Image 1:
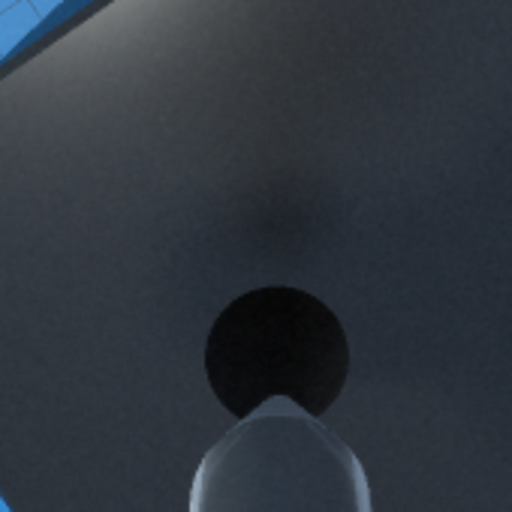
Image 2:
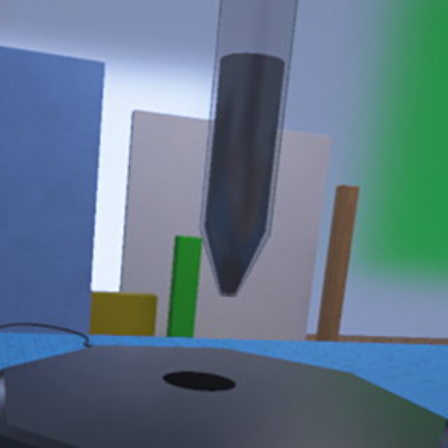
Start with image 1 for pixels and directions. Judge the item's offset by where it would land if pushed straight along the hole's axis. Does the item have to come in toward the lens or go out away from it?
out
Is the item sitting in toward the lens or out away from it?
in
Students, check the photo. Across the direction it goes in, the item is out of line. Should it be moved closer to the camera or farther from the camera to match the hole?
Farther
